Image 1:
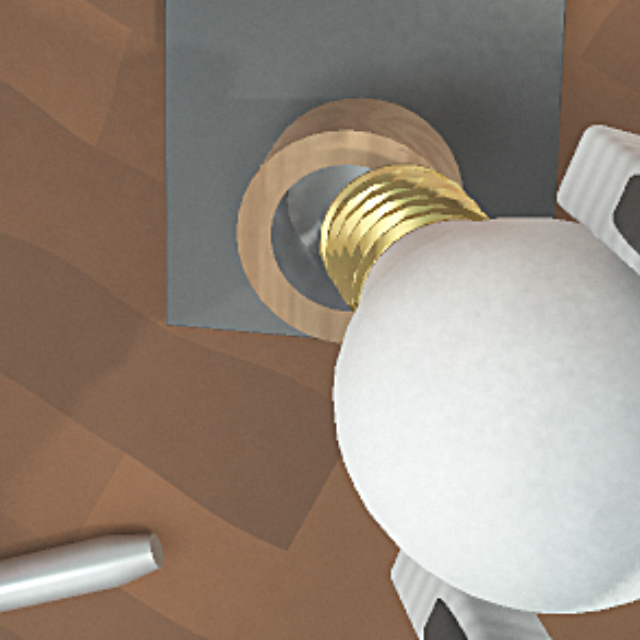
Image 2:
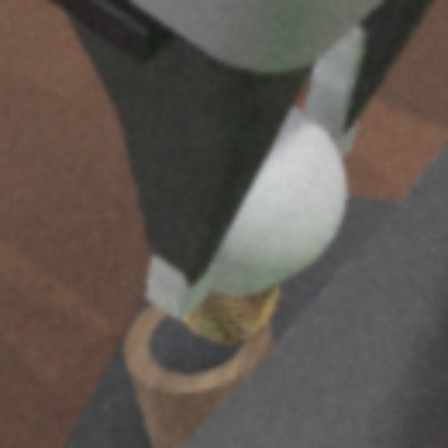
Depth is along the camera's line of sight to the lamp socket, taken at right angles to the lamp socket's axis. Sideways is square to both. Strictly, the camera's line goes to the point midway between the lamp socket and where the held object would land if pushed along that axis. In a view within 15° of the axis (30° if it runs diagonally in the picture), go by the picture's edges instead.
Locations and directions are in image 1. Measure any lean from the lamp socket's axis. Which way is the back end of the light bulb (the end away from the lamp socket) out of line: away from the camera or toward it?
Away from the camera
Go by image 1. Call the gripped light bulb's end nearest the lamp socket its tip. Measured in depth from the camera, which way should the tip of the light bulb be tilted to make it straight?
Away from the camera
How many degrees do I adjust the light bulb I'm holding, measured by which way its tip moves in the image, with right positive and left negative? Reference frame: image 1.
20.3°
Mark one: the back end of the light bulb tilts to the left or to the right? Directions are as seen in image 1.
right
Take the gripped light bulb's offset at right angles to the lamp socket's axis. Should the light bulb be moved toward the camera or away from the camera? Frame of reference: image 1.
away from the camera
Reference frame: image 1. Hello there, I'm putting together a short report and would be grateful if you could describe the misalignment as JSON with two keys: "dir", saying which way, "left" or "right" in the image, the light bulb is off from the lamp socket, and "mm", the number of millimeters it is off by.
{"dir": "right", "mm": 5}
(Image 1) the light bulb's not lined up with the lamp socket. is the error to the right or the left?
to the right
